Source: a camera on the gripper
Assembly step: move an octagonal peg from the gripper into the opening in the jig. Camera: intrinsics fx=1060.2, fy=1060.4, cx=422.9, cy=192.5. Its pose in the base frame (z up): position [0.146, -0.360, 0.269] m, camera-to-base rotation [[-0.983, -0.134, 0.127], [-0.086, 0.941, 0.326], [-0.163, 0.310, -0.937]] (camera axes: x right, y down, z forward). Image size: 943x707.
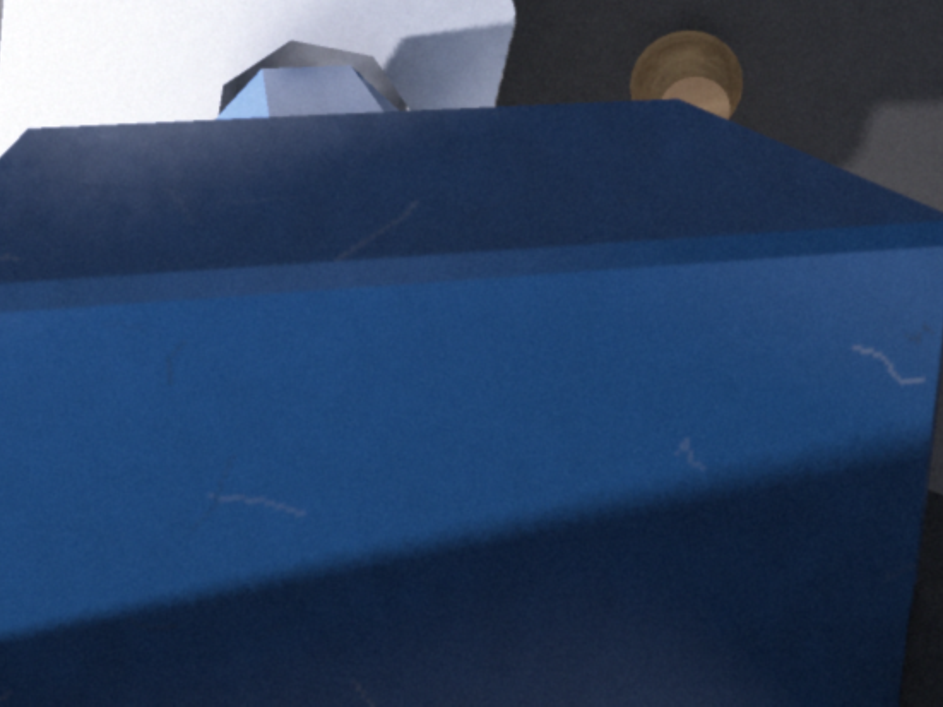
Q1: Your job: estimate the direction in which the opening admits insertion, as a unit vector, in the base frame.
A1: [0.23, -0.03, -0.97]
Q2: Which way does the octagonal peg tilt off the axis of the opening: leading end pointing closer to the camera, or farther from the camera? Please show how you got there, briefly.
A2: Leading end at (311, 170)
50 mm back along its center line: (337, 266)
If it were straight, that would be at (296, 309)
The difference has a component of 44.3 px closer to the camera
At about 7.39 px/mm, that's 44.3 / 7.39 = 6.0 mm
Its tail end leans asin(6.0 / 50) = 7° that way, so its leading end points farther from the camera
So: farther
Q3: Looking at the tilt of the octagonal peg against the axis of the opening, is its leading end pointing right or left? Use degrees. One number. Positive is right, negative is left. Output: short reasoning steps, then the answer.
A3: Leading end at (311, 170)
50 mm back along its center line: (337, 266)
If it were straight, that would be at (296, 309)
The difference has a component of 36.2 px right
At about 8.23 px/mm, that's 36.2 / 8.23 = 4.4 mm
Its tail end leans asin(4.4 / 50) = 5° that way, so its leading end points left
So: -5
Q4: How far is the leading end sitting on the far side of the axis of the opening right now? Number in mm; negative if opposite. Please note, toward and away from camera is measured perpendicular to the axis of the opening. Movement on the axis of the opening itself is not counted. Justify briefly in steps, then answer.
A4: Leading end at (311, 170), opening at (314, 142)
Gap along the axis ≈ 14.7 mm
Pushed straight in, it lands at (314, 142)
Its miss has a component of 0.5 px farther from the camera
Scale that way ≈ 5.3 px/mm
Offset = 0.5 / 5.3 = 0.1 mm
So: 0.1
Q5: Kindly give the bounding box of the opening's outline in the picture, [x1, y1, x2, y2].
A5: [212, 42, 415, 234]
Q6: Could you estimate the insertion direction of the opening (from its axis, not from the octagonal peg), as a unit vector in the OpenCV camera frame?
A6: [-0.06, -0.36, 0.93]
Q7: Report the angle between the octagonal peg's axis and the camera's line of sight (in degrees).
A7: 14 degrees
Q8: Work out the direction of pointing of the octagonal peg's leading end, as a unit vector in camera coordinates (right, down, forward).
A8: [-0.17, -0.25, 0.95]
